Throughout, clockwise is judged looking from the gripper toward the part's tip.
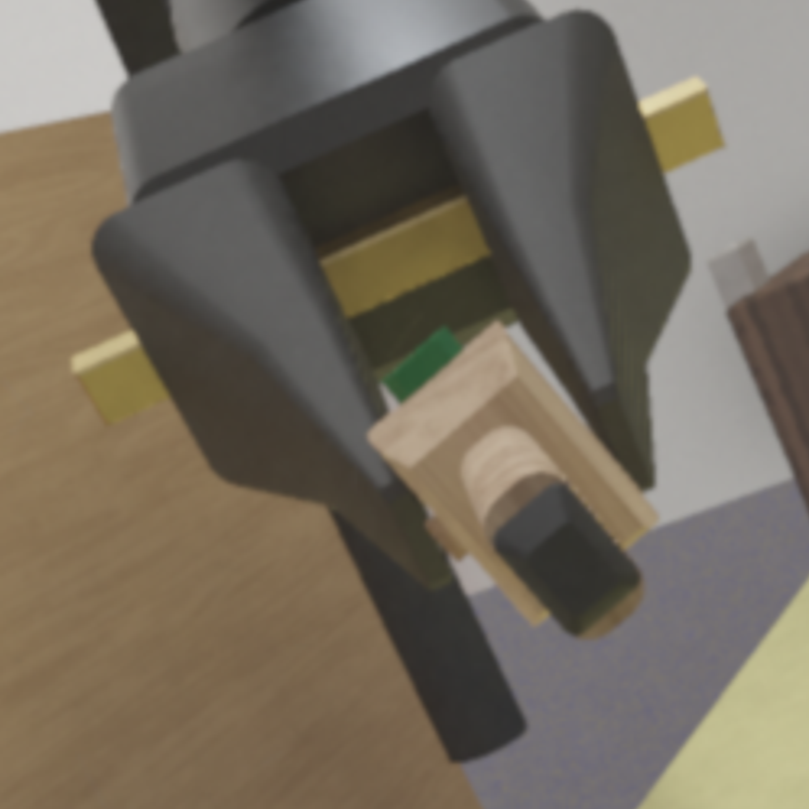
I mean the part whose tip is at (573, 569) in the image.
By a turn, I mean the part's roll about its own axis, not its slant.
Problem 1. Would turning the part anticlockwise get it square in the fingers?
Yes
